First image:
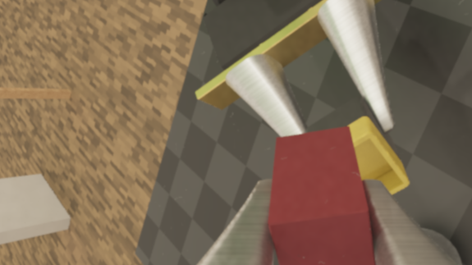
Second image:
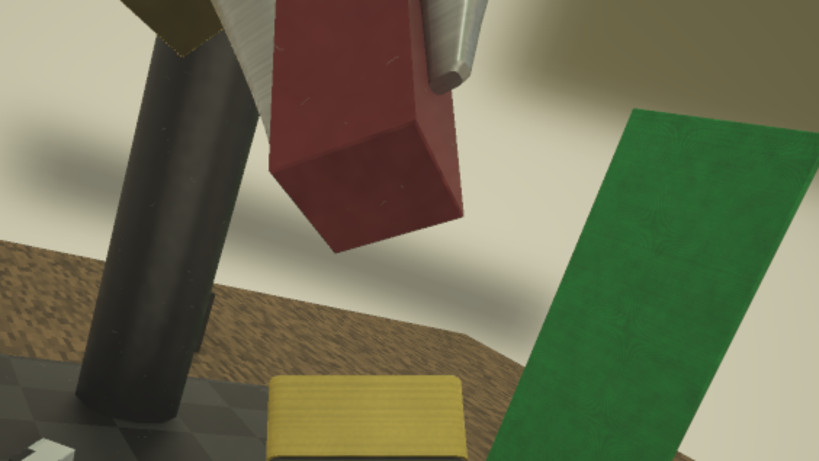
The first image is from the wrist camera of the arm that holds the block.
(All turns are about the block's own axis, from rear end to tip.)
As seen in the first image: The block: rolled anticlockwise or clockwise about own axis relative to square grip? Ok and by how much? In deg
10° anticlockwise
